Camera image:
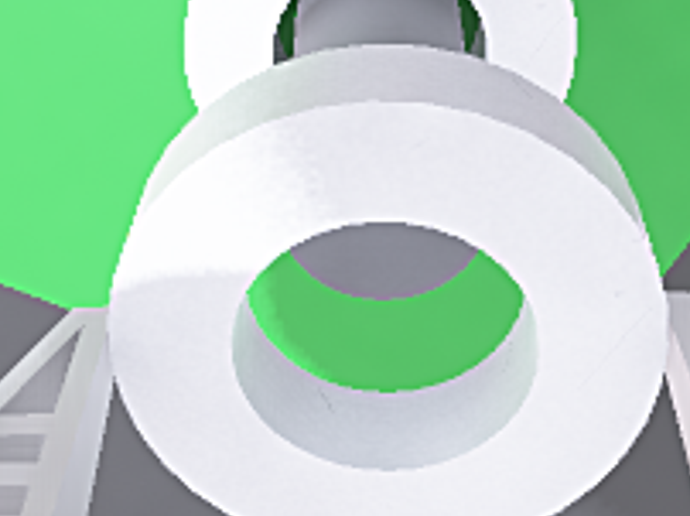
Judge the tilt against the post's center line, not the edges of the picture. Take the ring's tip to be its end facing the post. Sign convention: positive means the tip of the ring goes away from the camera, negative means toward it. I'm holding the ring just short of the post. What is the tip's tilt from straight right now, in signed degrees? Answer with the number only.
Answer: 4
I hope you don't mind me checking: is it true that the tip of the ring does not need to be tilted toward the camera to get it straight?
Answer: No
